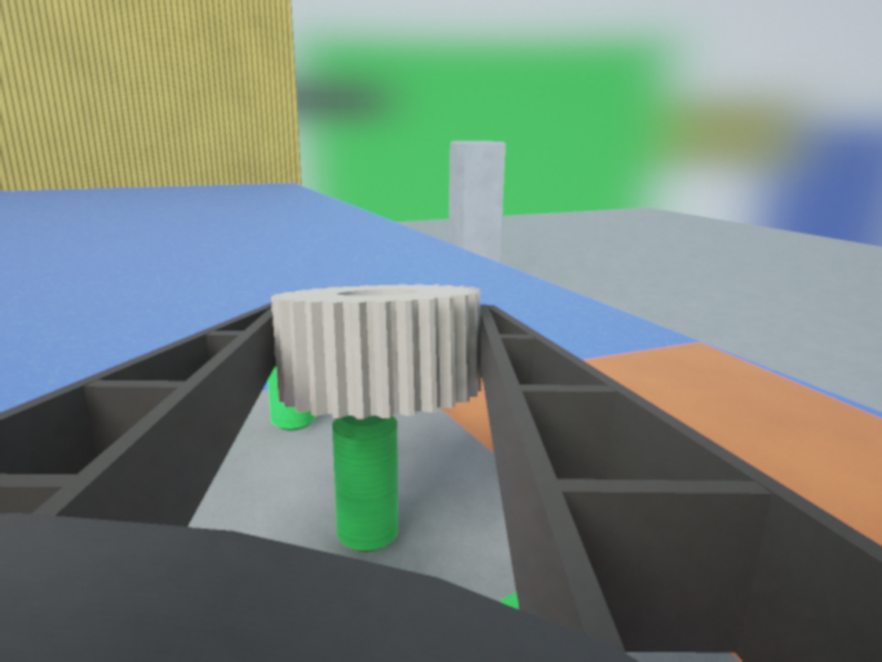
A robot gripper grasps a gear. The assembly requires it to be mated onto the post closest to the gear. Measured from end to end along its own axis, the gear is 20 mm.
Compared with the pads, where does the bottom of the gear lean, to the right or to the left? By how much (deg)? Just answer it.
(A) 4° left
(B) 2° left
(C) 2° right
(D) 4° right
C

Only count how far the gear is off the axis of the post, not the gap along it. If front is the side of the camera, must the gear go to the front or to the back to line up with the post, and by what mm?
To the front, 1 mm.

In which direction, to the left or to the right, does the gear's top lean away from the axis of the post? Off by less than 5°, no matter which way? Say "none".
none

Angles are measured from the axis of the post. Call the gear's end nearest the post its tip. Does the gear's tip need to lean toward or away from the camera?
It needs to lean away from the camera.

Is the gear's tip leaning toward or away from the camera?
It's leaning toward the camera.

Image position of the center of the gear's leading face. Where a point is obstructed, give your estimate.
(381, 389)

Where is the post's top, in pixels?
(364, 415)

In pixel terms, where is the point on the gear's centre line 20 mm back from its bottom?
(377, 294)

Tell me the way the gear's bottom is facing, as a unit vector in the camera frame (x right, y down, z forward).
[0.02, 0.99, 0.14]

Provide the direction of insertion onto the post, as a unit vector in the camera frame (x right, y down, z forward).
[-0.01, 0.95, 0.32]

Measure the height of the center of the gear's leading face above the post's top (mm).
5 mm

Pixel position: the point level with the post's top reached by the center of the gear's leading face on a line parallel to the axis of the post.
(381, 411)
